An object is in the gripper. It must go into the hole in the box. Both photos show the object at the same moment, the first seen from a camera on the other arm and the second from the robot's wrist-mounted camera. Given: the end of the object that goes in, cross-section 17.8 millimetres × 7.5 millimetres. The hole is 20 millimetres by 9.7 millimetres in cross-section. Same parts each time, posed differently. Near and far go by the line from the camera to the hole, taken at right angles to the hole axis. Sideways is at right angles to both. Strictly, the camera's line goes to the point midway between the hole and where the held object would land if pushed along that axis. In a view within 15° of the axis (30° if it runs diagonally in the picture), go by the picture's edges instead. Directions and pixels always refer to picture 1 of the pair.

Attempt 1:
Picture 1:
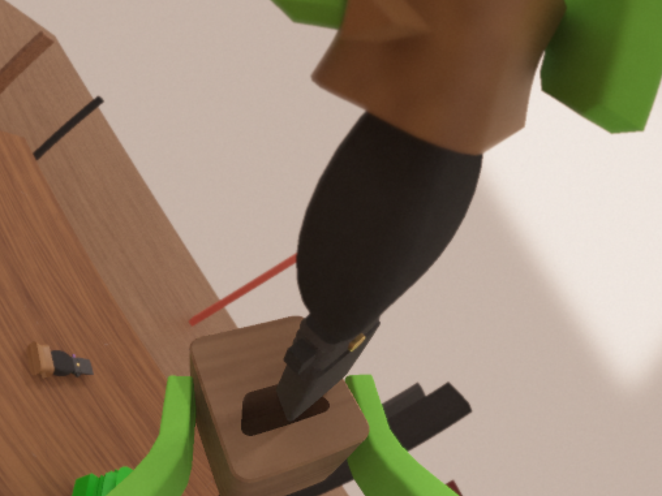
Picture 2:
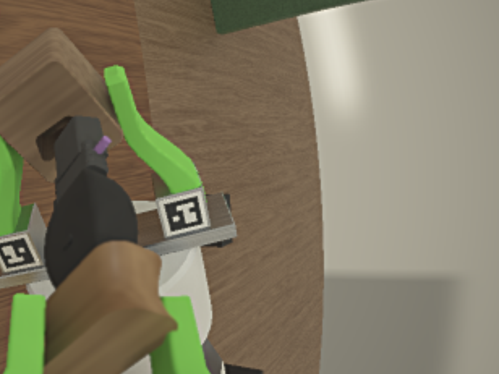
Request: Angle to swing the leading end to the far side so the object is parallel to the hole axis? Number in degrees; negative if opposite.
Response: -2.2
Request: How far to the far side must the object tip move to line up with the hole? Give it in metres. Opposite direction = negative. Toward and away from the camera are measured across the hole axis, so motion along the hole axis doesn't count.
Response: -0.0039
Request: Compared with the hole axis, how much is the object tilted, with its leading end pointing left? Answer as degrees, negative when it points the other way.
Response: 2.8
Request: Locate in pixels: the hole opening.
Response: (281, 404)

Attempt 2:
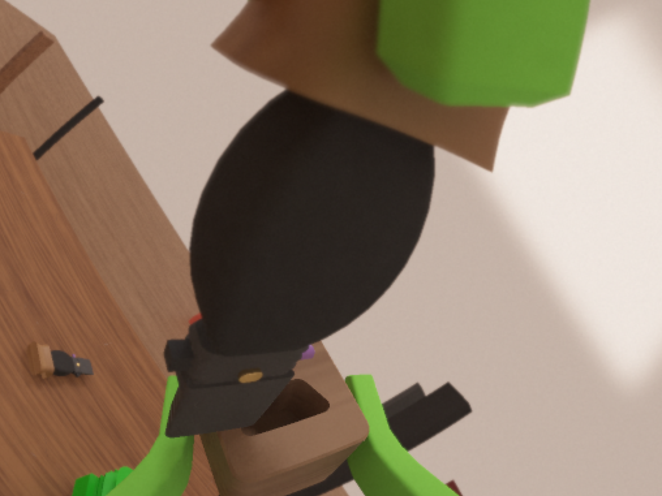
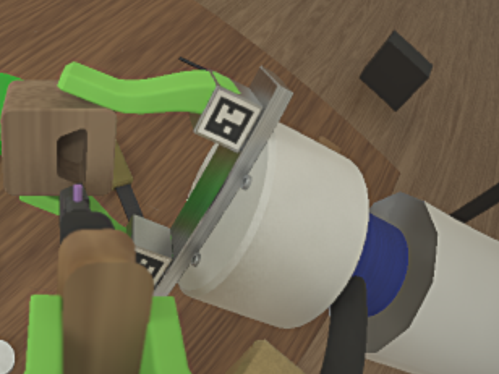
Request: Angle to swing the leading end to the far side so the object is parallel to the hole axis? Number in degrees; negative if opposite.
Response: 5.3
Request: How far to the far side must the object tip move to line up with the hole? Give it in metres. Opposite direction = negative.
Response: 0.0085
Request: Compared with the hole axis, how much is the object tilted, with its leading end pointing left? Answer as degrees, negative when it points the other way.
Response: 12.9
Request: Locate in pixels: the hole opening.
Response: (281, 404)

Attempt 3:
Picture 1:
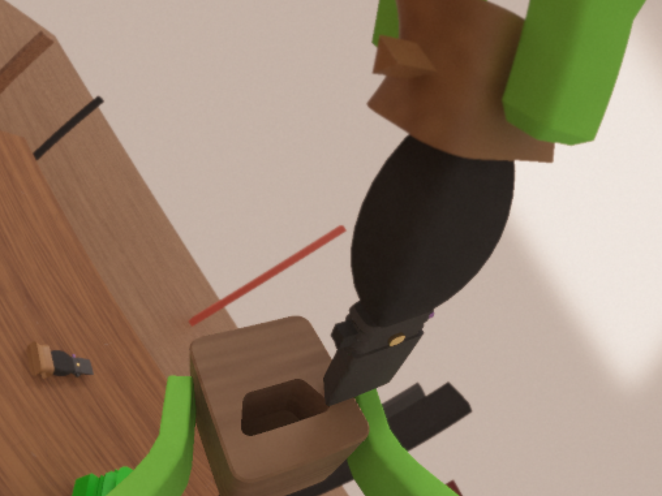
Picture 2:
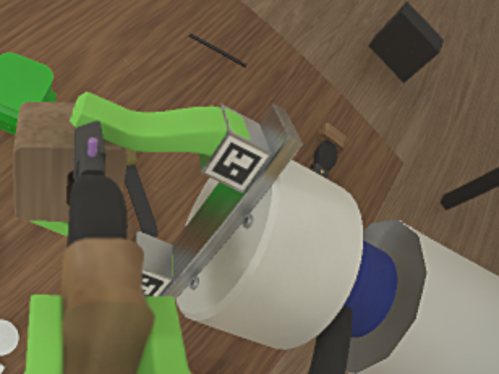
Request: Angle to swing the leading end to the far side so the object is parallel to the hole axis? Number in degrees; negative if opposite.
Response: 0.0
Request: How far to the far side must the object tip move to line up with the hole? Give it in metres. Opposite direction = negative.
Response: -0.0133
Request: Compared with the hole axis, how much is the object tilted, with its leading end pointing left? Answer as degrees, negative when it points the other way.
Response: 0.0
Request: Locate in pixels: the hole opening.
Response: (281, 404)

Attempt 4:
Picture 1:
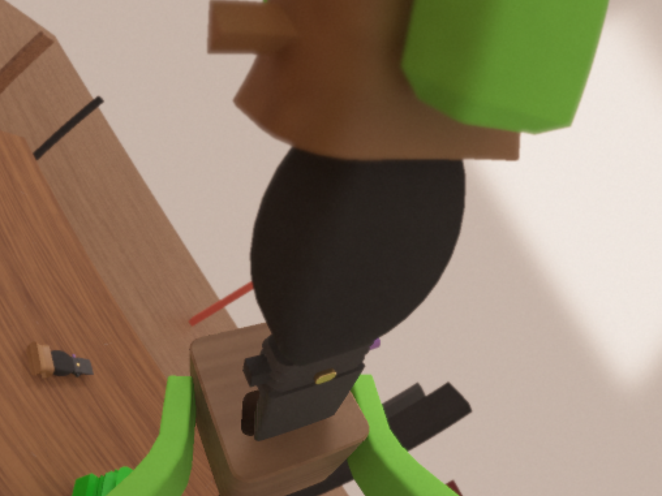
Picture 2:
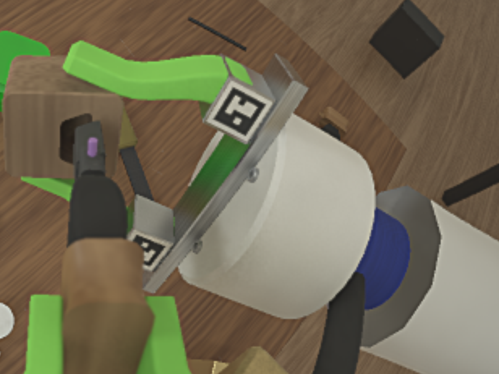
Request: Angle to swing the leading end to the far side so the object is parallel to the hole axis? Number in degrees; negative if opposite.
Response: 0.0
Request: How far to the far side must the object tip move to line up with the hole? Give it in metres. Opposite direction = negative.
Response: 0.0023
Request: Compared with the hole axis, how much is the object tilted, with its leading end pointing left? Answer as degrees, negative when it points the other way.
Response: 0.0
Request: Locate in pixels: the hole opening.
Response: (281, 404)

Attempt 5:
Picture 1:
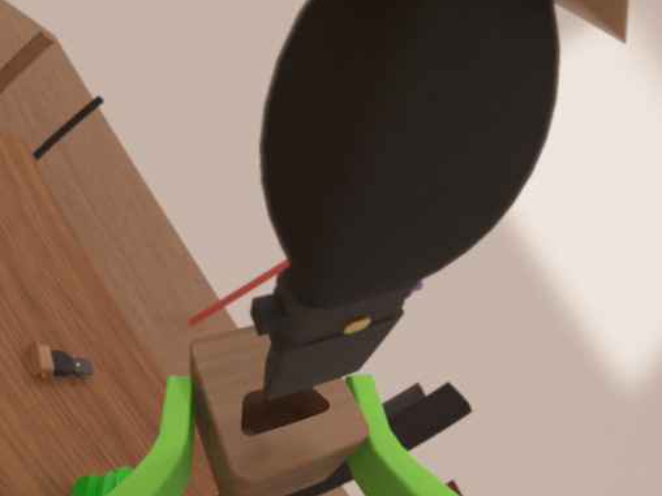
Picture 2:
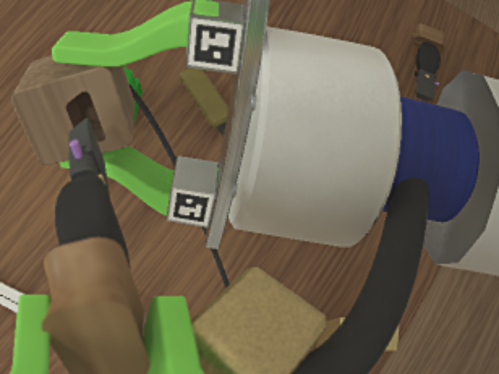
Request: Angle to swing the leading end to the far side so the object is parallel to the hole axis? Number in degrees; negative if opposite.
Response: -8.6
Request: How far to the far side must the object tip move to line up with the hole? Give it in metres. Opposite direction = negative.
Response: 0.0018
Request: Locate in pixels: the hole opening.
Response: (281, 404)
